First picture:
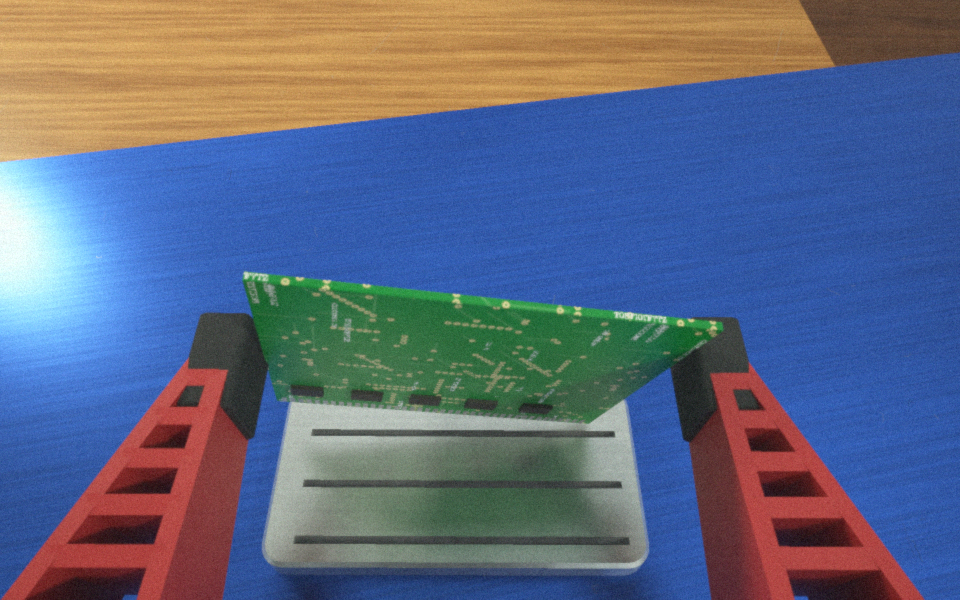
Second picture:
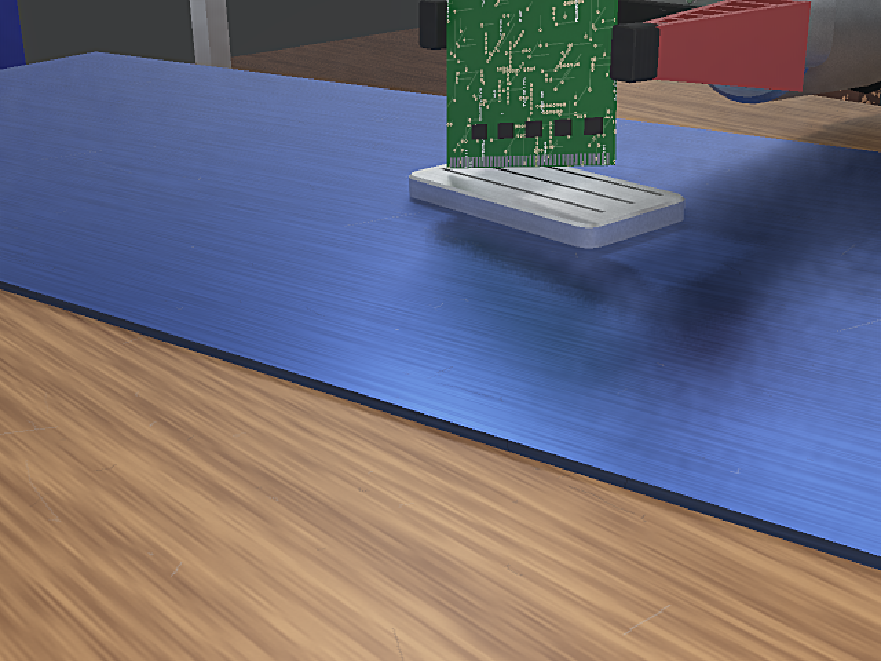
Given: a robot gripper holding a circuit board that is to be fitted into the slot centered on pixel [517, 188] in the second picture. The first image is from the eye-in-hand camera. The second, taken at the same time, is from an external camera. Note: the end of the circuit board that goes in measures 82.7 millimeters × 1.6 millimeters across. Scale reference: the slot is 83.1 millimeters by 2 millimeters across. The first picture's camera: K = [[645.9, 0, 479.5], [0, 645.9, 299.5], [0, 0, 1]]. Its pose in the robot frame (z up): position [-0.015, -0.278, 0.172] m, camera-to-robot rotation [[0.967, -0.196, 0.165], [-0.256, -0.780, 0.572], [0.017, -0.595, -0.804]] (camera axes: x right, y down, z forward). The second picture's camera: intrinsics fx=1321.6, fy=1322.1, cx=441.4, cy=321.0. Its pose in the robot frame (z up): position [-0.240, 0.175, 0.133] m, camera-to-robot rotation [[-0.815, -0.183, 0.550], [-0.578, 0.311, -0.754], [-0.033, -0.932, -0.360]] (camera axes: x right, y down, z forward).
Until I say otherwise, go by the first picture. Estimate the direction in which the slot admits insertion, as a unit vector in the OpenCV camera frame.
[-0.02, 0.59, 0.80]
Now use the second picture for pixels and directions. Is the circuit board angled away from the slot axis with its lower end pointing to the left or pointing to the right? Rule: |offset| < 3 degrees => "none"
none
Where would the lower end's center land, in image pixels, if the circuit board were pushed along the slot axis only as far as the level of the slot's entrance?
(525, 193)
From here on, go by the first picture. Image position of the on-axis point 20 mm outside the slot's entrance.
(463, 398)
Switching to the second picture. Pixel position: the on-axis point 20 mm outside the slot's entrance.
(516, 132)
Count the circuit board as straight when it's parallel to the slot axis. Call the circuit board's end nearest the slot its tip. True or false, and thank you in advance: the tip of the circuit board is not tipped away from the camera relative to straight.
True
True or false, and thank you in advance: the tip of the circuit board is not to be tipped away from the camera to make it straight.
False
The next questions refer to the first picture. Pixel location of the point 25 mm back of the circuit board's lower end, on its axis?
(455, 381)
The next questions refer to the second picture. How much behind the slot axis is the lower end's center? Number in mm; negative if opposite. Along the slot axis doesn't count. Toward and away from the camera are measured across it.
-6.2
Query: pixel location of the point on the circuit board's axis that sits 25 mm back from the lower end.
(525, 93)
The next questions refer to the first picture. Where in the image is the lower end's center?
(439, 410)
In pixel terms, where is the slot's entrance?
(463, 433)
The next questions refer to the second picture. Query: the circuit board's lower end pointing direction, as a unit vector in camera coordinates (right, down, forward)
[0.00, 1.00, 0.10]
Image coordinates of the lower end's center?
(525, 167)
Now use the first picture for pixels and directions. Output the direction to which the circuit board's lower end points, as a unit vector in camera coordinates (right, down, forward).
[-0.20, 0.41, 0.89]
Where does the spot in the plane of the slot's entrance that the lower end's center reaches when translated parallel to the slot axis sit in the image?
(440, 425)
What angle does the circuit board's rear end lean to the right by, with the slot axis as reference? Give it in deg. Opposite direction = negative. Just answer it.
10
